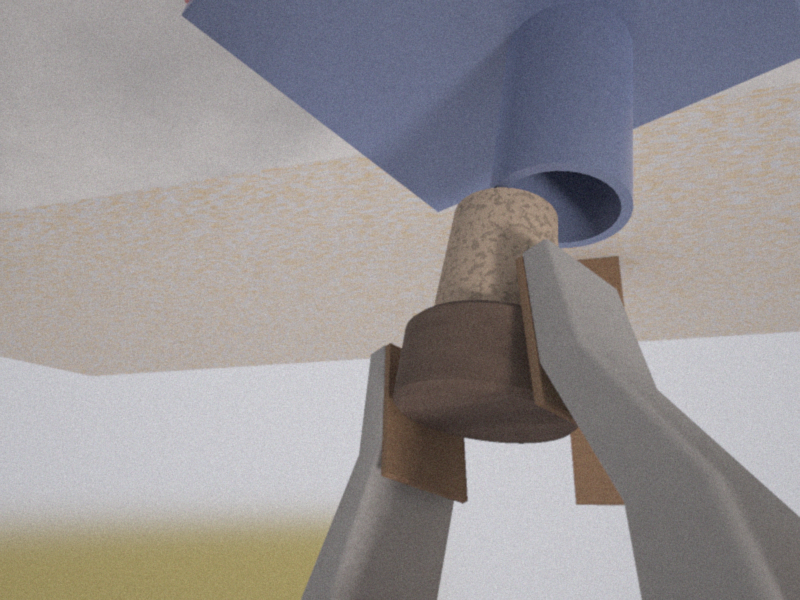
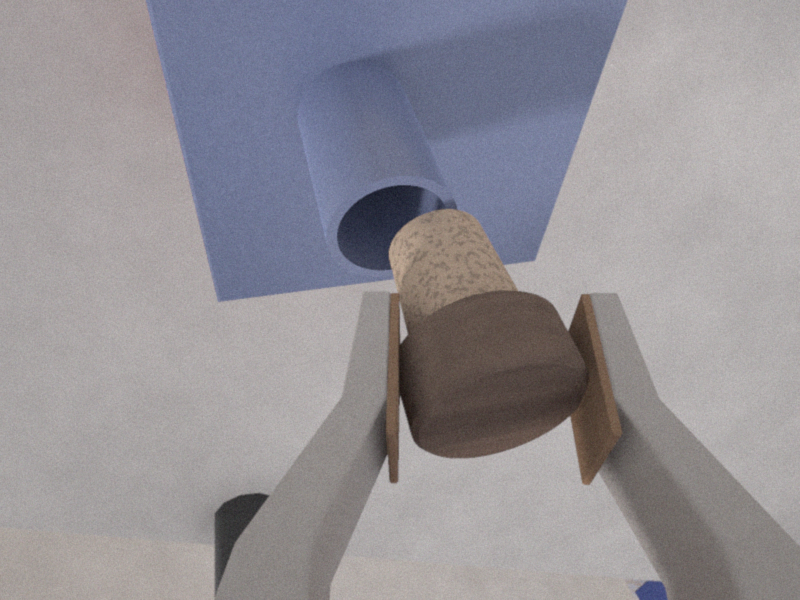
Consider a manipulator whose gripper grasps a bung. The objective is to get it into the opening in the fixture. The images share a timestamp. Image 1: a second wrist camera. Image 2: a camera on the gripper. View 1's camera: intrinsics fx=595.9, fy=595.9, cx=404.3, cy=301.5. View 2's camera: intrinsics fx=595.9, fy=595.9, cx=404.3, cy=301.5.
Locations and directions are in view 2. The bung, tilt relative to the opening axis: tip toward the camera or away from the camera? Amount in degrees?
0°
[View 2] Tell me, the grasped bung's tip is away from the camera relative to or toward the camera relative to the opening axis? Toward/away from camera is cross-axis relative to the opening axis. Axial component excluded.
Away
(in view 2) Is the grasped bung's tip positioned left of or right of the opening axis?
Right
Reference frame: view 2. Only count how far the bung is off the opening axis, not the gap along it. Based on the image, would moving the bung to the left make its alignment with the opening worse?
No
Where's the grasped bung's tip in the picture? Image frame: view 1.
(505, 219)
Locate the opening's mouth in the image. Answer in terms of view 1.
(558, 209)
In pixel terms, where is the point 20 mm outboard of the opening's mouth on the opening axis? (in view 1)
(551, 306)
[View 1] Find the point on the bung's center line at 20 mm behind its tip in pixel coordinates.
(495, 314)
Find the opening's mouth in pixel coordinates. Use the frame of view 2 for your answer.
(393, 230)
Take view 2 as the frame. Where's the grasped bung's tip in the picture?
(436, 246)
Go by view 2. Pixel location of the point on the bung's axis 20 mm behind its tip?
(467, 324)
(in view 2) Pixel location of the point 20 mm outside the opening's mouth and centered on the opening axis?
(420, 310)
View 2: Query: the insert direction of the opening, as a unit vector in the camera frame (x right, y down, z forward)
[-0.24, -0.75, 0.61]
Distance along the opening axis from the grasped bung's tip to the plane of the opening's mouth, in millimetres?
1.5 mm
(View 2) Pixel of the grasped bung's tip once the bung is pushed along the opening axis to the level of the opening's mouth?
(434, 241)
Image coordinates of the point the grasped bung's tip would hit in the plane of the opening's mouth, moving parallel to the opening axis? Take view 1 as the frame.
(506, 213)
